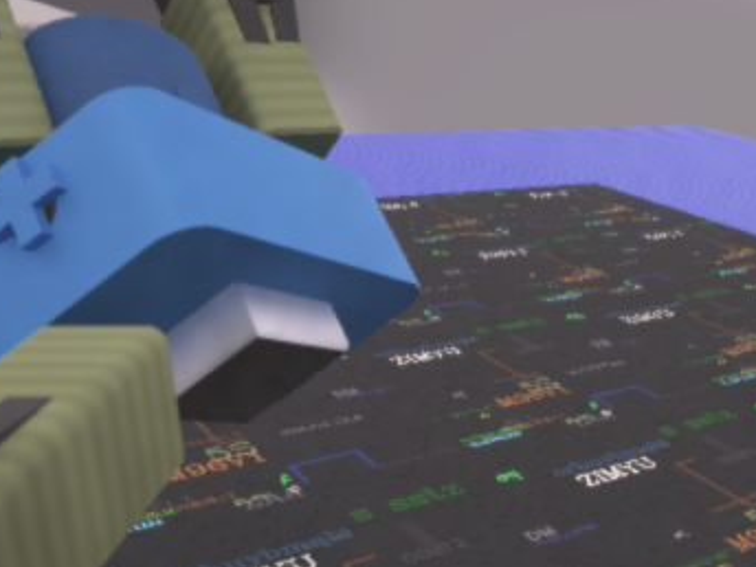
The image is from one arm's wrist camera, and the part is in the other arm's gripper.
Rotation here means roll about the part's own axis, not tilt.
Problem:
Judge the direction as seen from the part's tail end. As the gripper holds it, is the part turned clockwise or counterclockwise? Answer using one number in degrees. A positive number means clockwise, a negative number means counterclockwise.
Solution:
-29
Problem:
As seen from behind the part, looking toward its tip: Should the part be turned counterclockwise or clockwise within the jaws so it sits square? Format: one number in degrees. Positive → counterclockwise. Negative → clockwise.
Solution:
-29
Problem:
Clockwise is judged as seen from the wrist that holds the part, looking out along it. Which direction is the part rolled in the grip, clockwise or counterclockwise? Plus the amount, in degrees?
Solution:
Counterclockwise, 29 deg
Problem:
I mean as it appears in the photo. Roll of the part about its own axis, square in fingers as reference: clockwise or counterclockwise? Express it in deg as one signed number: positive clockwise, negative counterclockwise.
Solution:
29
